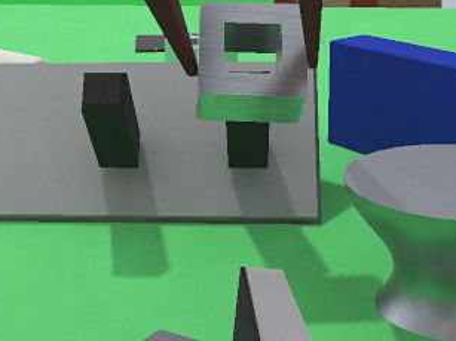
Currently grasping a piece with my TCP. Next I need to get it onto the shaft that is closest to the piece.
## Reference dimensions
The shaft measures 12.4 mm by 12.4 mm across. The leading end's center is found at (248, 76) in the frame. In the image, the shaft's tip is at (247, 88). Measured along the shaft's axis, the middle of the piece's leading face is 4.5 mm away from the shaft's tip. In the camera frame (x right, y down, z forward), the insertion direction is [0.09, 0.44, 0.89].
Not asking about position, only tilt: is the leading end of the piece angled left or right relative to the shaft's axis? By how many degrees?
Left, 4.9°

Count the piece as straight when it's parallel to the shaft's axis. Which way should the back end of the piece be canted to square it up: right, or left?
It should be canted left.

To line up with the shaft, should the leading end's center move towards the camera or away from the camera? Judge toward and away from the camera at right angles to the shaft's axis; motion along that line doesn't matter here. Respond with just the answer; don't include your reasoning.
Towards

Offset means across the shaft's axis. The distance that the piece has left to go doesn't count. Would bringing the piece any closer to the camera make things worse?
No

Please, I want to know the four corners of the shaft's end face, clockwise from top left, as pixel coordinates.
(230, 73), (264, 73), (264, 103), (230, 103)

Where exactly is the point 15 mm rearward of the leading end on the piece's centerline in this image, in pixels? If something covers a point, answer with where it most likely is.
(252, 49)

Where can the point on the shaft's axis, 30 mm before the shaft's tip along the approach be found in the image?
(247, 32)

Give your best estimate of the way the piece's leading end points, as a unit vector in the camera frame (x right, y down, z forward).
[0.01, 0.44, 0.90]

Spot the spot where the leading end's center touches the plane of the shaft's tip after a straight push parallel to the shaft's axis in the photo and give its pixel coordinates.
(248, 84)
